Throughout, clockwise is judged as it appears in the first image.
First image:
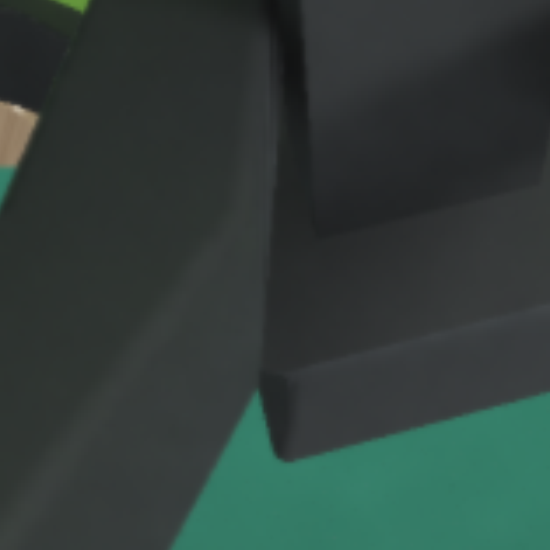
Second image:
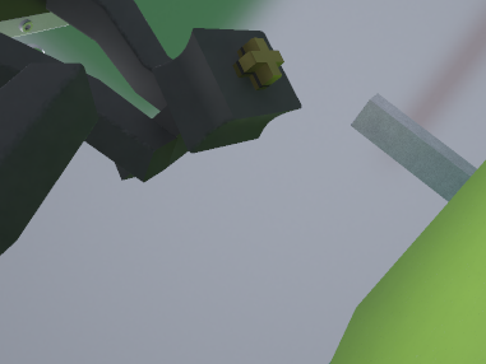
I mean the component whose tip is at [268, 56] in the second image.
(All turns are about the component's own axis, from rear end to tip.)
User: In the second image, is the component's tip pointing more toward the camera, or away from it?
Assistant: Toward

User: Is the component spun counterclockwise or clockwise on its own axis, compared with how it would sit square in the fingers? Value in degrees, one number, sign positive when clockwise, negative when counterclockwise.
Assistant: -15

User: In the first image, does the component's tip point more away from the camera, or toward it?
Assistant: Away
